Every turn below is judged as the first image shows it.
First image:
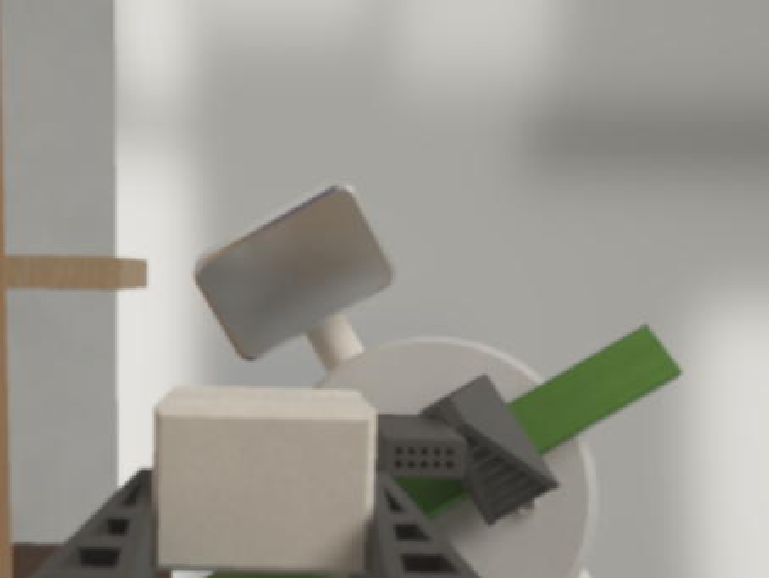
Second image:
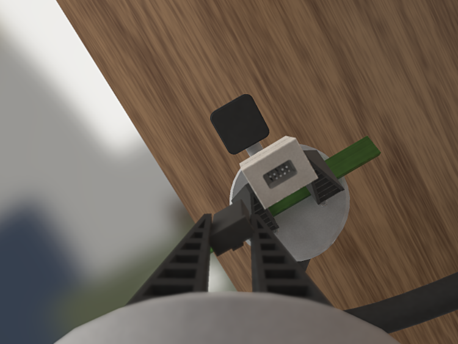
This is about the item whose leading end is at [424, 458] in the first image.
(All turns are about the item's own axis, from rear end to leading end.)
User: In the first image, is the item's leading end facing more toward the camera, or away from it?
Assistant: toward
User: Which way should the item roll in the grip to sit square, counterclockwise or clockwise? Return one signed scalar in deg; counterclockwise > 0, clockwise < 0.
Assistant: 31
